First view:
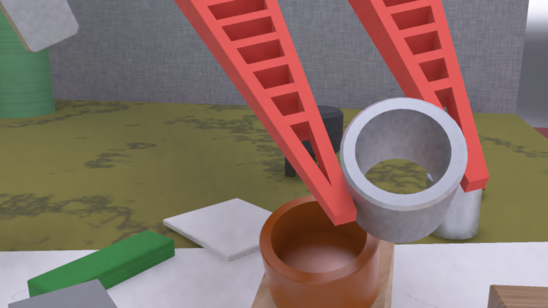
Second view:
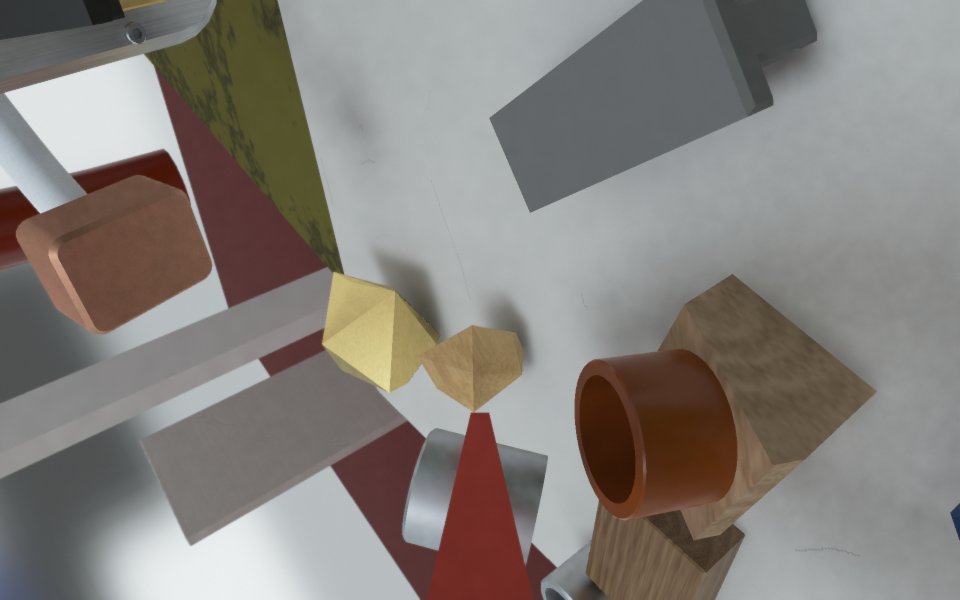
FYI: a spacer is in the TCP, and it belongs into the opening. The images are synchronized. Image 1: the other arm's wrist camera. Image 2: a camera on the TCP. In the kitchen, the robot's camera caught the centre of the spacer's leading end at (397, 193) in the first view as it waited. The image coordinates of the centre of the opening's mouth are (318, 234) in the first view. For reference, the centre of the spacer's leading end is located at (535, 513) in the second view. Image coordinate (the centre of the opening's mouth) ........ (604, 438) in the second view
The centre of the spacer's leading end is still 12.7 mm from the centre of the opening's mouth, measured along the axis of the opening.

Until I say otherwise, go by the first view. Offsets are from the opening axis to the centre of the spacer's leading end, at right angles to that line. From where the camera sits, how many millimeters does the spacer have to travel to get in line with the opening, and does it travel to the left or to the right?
21 mm, to the left
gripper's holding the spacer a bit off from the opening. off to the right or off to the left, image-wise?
to the right
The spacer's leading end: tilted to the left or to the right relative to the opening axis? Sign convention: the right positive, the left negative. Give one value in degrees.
1
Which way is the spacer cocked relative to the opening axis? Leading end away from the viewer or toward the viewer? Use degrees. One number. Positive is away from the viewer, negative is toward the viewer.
28
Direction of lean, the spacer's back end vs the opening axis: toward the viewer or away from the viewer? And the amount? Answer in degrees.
28° toward
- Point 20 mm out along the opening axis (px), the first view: (311, 178)
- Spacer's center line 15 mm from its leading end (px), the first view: (399, 171)
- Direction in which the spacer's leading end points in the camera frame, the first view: [0.18, 0.39, 0.90]
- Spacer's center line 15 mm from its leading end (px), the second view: (469, 495)
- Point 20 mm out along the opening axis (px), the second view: (512, 453)
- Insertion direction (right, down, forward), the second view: [0.97, -0.10, 0.24]
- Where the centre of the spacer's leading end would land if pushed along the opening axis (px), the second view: (588, 503)
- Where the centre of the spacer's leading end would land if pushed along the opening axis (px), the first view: (396, 228)
